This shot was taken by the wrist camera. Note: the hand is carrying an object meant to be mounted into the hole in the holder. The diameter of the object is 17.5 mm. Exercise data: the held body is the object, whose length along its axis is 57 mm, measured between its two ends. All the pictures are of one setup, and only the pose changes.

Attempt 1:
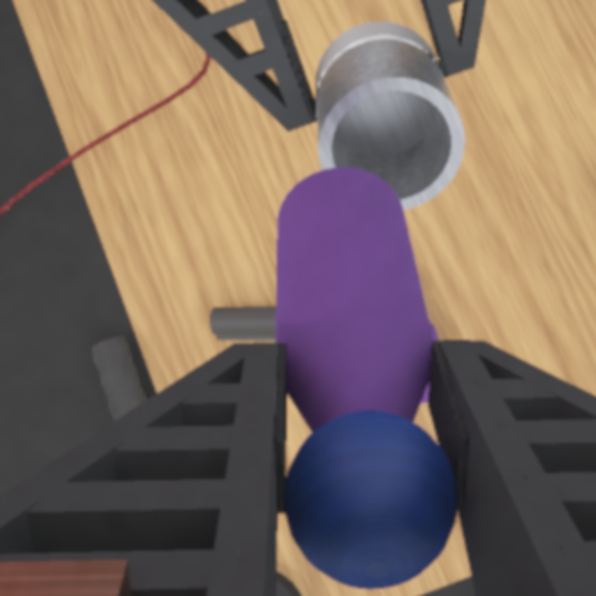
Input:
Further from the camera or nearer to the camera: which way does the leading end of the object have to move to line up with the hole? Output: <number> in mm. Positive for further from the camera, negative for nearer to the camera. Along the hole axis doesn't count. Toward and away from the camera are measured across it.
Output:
2.2
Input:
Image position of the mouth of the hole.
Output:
(391,147)

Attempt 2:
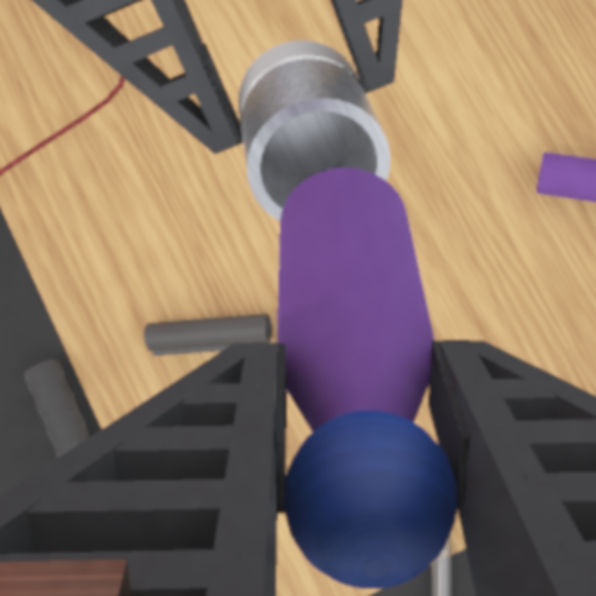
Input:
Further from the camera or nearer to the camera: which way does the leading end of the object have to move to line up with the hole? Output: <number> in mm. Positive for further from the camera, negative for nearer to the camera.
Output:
3.9
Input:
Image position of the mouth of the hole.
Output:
(319,167)

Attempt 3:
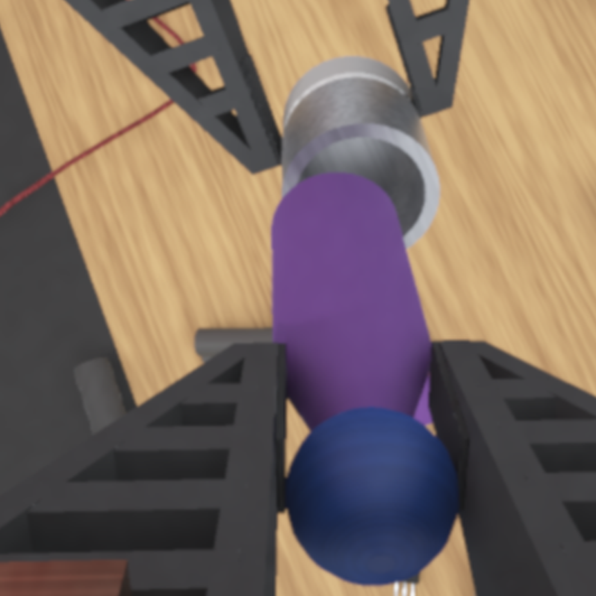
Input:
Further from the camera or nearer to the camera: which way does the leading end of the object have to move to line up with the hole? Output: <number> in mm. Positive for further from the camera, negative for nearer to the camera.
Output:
1.7
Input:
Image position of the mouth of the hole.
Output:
(360,197)

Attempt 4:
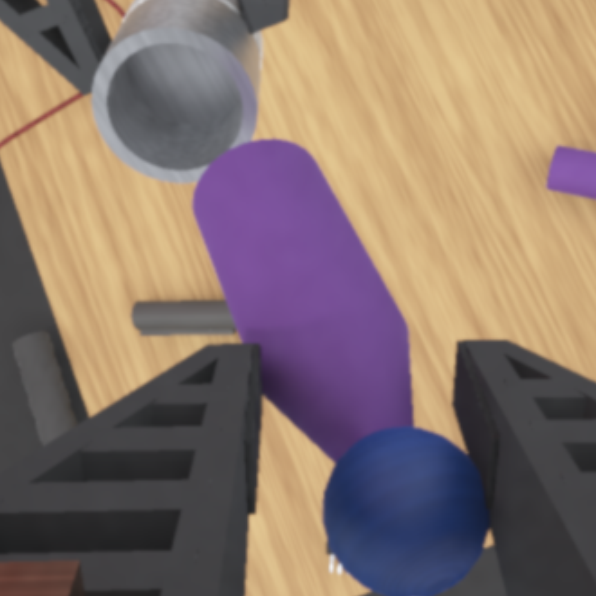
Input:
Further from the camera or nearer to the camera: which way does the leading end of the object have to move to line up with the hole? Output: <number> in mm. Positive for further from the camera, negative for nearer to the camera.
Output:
-1.5
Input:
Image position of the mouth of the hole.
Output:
(175,109)

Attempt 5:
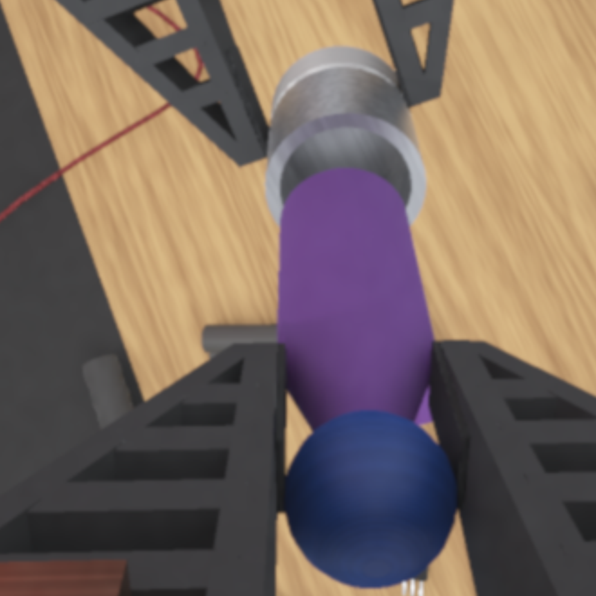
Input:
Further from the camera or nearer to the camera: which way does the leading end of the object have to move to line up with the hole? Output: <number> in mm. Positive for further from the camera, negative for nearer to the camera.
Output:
0.1
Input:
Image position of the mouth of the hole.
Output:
(345,188)

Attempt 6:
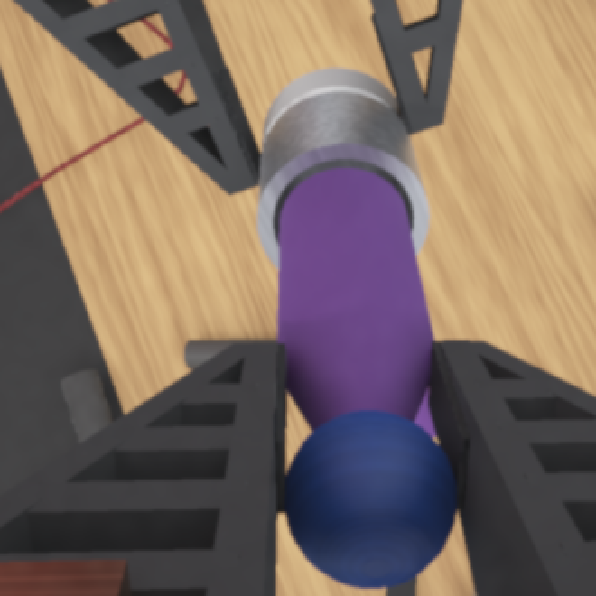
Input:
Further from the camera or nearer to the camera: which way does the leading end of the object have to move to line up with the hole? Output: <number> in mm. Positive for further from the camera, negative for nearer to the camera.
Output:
0.0
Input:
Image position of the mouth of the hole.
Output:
(343,223)

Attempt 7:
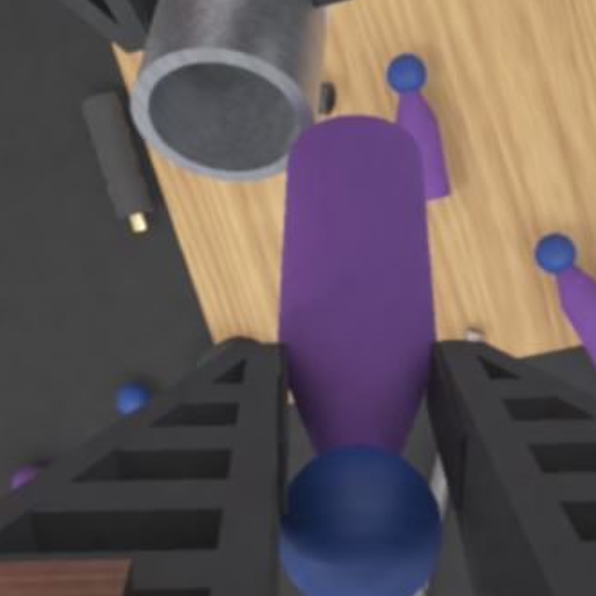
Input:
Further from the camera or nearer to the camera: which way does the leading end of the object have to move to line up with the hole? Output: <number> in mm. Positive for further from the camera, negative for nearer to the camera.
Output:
-1.3
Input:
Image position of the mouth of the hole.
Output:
(223,120)

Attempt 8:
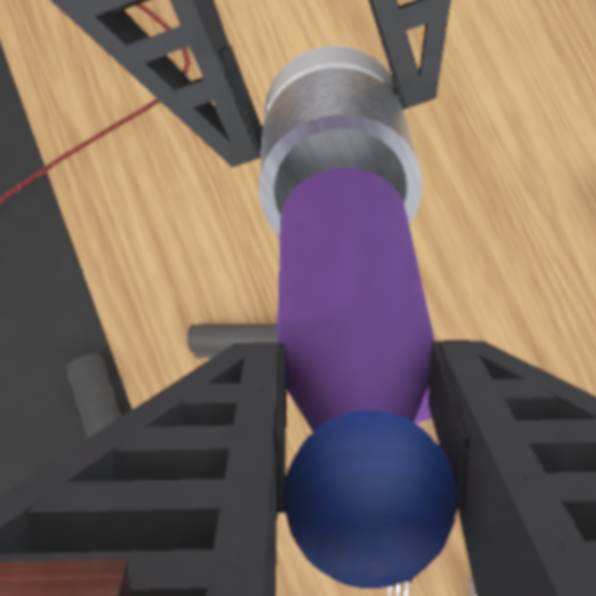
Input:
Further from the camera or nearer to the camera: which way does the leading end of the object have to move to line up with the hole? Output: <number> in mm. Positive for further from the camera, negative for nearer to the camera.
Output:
-0.4
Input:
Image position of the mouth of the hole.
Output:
(340,191)
